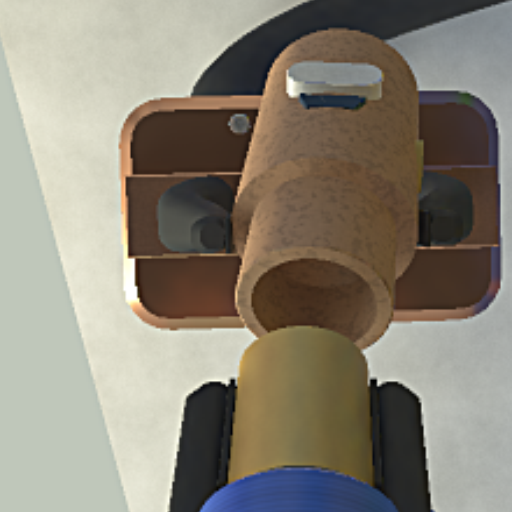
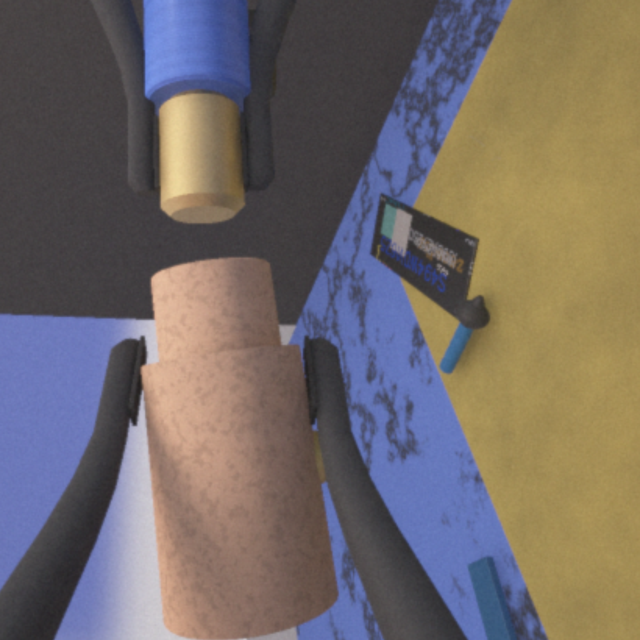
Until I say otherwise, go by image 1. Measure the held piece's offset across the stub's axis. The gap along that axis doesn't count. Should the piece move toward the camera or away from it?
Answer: toward
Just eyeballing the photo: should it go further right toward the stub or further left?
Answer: It should go further left.
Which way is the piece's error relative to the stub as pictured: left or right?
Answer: Right
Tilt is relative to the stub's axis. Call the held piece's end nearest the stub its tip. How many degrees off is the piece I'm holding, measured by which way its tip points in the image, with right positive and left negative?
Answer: -5°
